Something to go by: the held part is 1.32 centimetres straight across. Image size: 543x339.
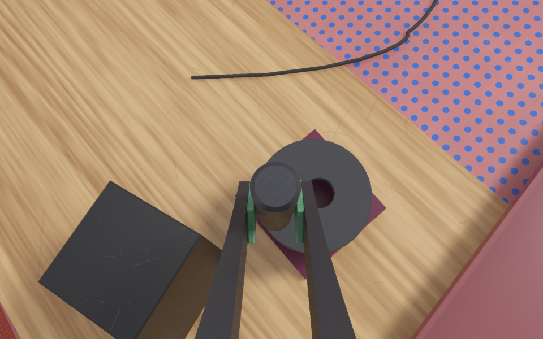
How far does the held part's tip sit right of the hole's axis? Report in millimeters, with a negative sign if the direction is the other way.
-21.1

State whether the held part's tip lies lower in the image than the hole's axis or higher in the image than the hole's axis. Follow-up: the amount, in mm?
lower, 13.2 mm

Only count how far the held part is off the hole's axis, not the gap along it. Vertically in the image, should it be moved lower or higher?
Higher

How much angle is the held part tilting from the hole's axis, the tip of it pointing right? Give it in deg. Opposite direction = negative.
0
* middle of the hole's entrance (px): [319, 192]
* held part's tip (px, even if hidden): [275, 215]
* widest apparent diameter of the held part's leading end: 25 px
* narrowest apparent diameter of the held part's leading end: 25 px
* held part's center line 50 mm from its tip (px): [275, 201]
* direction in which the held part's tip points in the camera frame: [0.00, 0.19, 0.98]
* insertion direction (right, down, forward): [0.00, 0.19, 0.98]
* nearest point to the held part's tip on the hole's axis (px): [324, 184]
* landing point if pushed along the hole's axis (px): [275, 220]
